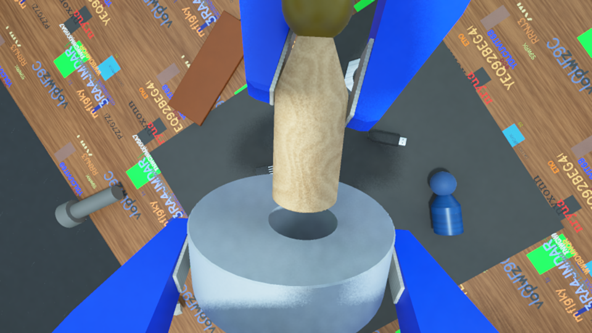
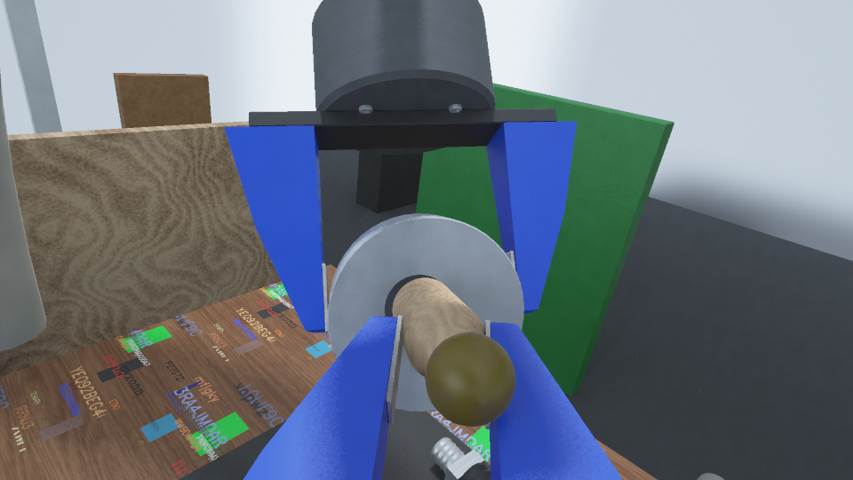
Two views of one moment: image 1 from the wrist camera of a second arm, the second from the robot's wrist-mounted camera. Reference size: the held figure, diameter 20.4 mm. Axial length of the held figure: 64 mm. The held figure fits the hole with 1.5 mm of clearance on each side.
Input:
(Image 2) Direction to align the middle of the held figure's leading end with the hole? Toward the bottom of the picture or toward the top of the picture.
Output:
Down
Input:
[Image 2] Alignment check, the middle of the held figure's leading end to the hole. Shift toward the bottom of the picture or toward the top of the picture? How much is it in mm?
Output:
2.4 mm down
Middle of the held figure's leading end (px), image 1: [304, 196]
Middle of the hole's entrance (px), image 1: [302, 219]
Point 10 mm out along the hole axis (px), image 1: [304, 192]
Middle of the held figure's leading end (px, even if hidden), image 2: [423, 308]
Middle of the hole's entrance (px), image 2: [418, 308]
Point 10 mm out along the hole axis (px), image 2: [423, 316]
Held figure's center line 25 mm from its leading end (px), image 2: [439, 332]
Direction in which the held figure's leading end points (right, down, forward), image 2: [-0.18, -0.11, 0.98]
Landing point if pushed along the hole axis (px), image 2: [418, 301]
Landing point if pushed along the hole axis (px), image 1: [302, 223]
